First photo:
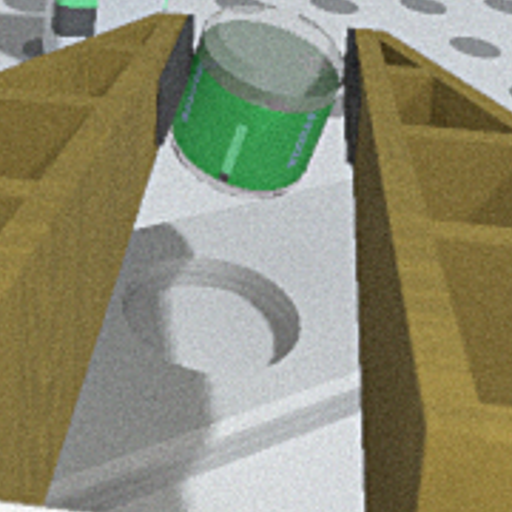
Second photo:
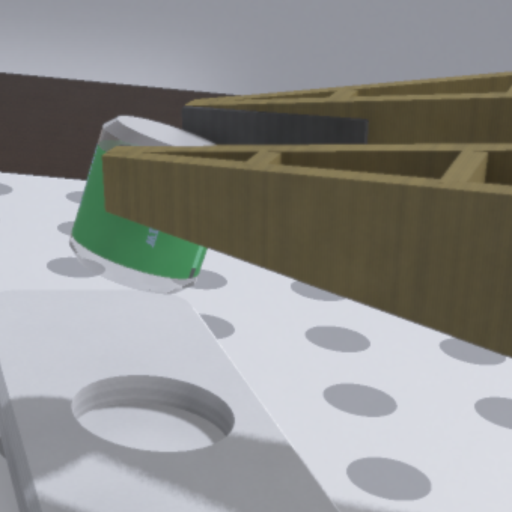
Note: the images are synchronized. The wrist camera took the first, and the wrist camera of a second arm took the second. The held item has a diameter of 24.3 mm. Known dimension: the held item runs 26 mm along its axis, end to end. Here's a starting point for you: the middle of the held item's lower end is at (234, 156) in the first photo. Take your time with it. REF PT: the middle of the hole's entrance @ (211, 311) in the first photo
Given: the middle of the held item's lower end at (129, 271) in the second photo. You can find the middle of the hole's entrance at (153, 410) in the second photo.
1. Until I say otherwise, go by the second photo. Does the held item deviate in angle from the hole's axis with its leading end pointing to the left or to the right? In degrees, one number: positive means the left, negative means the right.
+12
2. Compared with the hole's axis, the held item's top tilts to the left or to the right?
right
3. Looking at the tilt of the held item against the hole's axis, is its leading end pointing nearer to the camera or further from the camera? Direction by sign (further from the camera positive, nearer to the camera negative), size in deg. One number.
-4
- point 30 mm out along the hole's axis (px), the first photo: (237, 163)
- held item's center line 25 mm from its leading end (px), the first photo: (277, 41)
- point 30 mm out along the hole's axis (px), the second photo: (170, 263)
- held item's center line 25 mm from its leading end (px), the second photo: (172, 138)
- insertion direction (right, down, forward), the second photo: [-0.09, 0.88, 0.46]
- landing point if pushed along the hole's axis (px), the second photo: (117, 401)
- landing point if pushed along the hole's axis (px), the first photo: (212, 285)
